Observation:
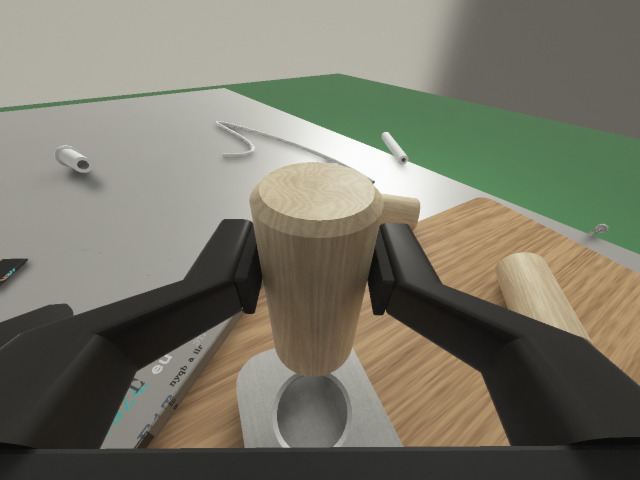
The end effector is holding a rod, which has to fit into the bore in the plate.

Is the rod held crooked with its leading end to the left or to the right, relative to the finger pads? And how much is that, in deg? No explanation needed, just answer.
0 degrees
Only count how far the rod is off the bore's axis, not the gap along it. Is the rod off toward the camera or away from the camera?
away from the camera
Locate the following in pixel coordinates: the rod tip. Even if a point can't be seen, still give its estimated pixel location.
(313, 338)
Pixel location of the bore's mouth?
(312, 409)
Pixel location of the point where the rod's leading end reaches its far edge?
(314, 310)
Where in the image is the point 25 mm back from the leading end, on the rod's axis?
(315, 291)
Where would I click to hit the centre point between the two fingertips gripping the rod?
(316, 239)
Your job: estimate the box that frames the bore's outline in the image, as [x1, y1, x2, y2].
[277, 373, 347, 454]
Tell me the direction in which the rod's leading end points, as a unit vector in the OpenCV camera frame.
[-0.04, 0.76, 0.65]
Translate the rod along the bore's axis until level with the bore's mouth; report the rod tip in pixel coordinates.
(313, 375)
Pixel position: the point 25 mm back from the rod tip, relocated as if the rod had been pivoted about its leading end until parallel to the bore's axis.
(315, 291)
